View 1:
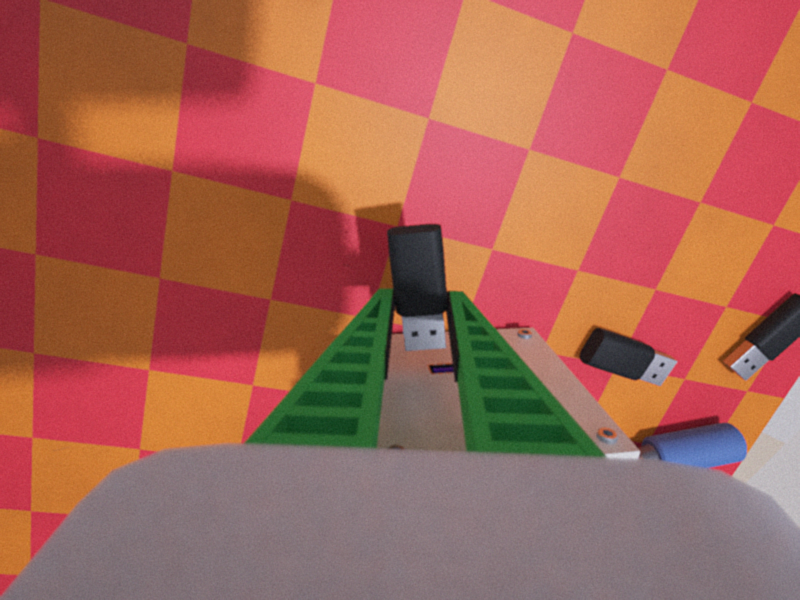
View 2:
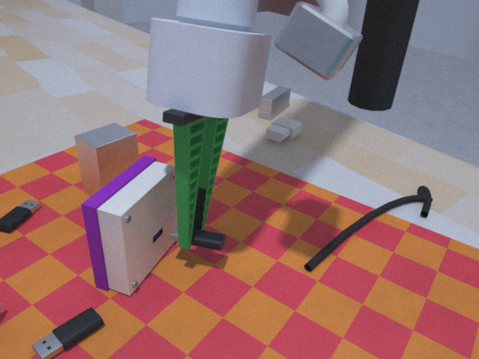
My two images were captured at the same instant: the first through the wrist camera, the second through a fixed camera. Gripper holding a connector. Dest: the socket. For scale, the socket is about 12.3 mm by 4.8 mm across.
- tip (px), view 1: x=425, y=346
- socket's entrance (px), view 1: x=449, y=368
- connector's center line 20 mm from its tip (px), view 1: x=419, y=285
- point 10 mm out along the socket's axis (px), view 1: x=452, y=339
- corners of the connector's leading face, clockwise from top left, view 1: x=405, y=343, x=445, y=340, x=446, y=348, x=405, y=351
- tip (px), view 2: x=173, y=232
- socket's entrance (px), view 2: x=157, y=235
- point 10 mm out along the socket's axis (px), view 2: x=170, y=239
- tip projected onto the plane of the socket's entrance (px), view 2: x=163, y=229
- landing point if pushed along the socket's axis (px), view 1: x=424, y=368
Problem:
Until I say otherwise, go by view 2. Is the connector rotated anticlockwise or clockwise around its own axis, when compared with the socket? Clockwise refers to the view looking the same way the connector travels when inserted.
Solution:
clockwise
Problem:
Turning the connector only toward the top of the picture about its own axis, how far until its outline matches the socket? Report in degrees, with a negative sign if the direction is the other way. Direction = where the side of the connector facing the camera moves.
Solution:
-11
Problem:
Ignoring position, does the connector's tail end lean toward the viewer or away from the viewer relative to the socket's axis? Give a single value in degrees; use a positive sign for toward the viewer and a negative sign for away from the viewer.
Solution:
-6
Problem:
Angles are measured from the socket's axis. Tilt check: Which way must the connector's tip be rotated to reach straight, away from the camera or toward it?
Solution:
The tip must be rotated 6° away from the camera.
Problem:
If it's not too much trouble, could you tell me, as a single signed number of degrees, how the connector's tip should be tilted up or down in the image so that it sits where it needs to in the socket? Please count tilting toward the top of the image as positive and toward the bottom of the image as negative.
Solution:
+6°
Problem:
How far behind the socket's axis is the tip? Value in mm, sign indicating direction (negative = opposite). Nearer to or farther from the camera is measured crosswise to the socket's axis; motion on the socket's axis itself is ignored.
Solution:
6.2
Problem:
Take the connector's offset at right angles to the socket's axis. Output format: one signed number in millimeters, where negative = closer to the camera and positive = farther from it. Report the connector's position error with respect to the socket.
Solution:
6.2
